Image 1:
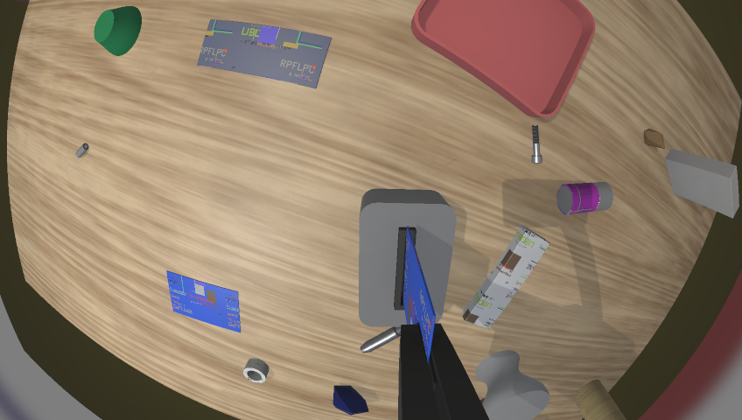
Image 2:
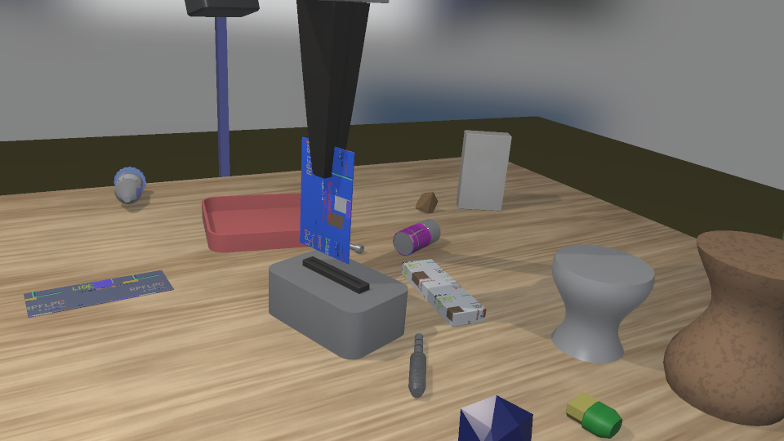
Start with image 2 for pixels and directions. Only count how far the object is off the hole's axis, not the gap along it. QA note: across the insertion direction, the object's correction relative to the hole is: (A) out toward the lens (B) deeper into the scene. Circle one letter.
A
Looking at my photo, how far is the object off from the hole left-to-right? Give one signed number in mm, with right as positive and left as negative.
-9.4 mm
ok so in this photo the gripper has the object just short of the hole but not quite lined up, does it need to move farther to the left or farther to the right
farther to the right
